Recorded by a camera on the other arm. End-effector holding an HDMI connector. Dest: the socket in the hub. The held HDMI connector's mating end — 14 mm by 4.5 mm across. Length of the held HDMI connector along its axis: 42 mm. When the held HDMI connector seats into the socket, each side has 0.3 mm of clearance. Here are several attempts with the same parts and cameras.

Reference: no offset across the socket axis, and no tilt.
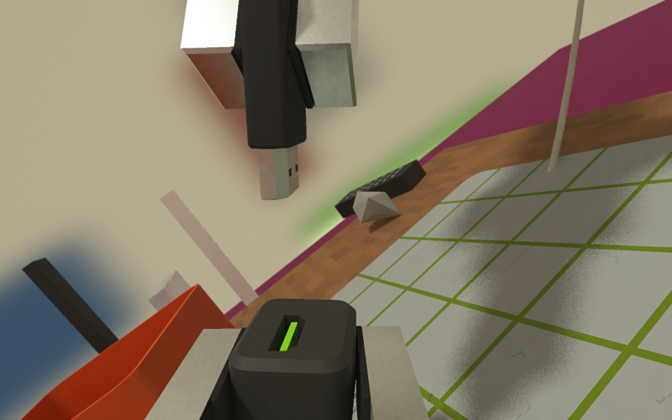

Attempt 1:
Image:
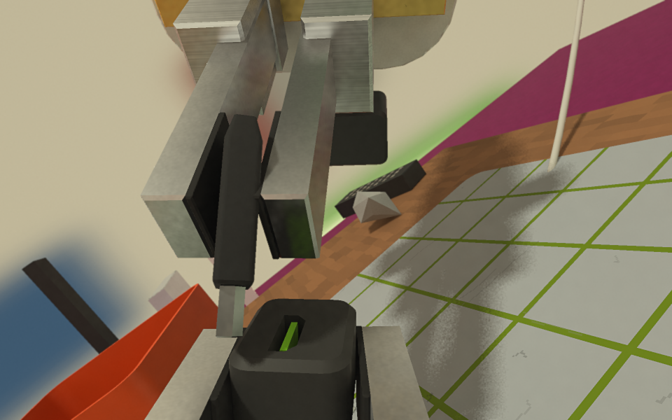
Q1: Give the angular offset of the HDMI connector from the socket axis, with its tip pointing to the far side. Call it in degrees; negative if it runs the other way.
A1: -26
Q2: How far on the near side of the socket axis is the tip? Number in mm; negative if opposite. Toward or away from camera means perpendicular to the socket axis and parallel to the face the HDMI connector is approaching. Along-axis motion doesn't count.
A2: 5
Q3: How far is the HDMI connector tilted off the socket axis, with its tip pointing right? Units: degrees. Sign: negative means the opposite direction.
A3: -7
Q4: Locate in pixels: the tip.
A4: (229, 335)

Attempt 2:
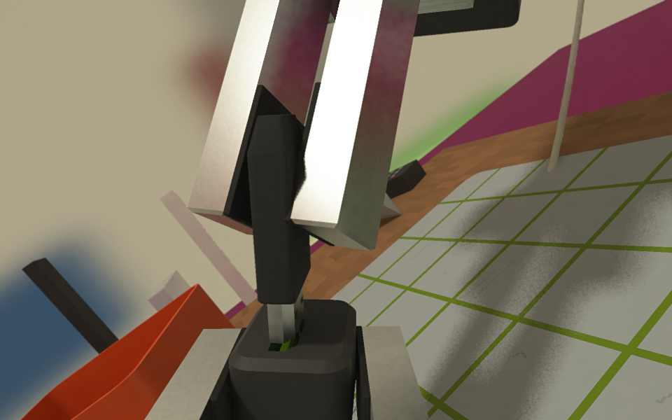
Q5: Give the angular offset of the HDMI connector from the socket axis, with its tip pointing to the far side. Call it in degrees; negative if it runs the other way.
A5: 0
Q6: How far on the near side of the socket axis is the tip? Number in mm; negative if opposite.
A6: 0
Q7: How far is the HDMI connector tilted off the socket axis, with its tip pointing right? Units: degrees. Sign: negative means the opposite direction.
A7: 0
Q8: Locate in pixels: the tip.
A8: (289, 326)
